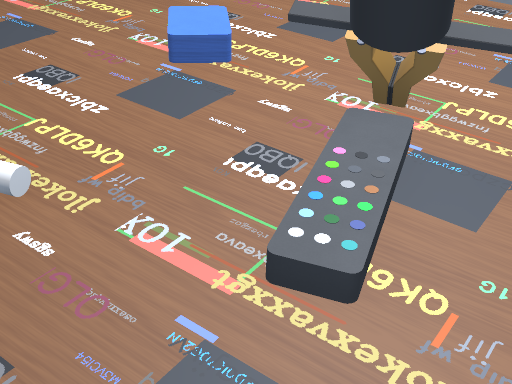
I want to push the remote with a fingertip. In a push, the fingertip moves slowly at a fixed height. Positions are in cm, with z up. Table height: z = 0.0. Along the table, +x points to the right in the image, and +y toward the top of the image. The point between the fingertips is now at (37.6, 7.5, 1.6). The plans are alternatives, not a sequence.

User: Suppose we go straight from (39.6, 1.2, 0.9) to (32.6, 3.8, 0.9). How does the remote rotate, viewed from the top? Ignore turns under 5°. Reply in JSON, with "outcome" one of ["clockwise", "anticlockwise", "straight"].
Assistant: {"outcome": "anticlockwise"}

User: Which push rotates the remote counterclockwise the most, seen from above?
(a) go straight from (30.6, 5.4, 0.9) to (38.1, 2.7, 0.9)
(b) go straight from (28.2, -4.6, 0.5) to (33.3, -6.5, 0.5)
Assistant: (b)

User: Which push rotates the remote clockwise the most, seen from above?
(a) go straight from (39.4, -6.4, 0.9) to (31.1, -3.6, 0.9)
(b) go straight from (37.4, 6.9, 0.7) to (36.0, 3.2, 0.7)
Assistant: (a)

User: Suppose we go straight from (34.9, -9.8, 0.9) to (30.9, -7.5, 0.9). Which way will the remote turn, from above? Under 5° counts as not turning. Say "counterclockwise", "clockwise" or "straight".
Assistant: clockwise
